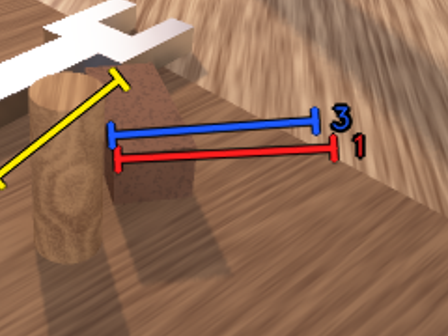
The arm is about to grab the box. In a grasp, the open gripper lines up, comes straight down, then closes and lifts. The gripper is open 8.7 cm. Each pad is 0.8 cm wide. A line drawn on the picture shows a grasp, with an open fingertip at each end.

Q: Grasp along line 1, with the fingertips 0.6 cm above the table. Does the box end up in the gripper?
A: No
